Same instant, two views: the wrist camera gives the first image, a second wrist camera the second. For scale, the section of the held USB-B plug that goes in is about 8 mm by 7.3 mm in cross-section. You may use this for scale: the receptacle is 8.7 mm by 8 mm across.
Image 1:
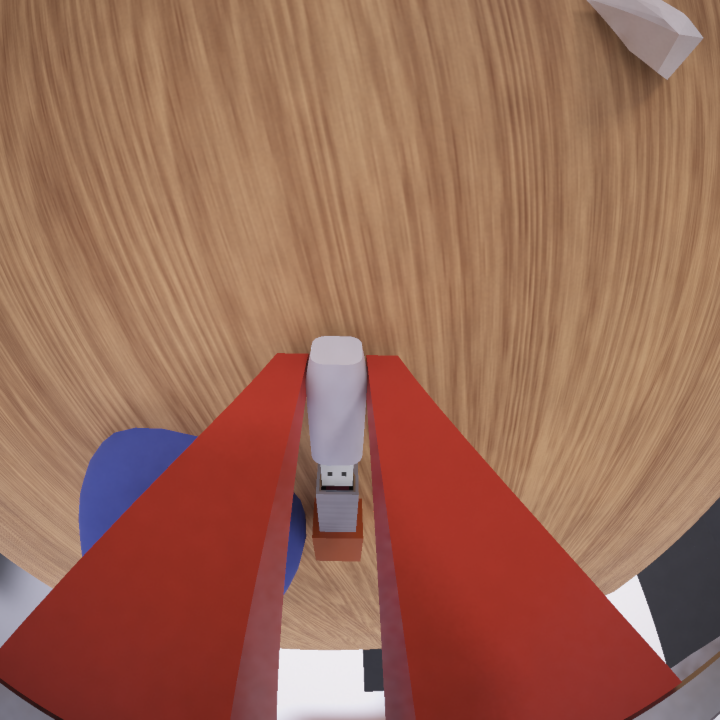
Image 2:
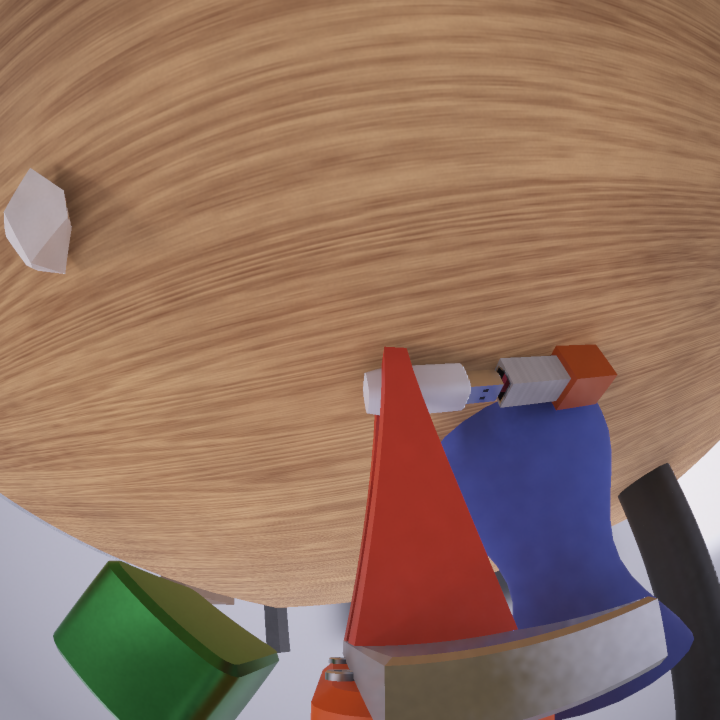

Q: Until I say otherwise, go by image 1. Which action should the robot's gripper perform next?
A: It's lined up and straight, so slide it straight in.
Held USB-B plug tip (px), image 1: (337, 475)
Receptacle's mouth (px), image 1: (337, 478)
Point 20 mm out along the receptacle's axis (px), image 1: (337, 429)
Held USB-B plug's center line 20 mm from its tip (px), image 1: (336, 425)
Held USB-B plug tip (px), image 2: (495, 383)
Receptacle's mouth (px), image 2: (500, 383)
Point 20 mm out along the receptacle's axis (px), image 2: (442, 387)
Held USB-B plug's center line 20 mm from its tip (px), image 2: (436, 388)
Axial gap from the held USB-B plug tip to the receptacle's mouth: 1.7 mm
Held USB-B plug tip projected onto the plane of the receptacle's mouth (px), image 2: (500, 383)
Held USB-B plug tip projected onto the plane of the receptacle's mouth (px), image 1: (337, 478)
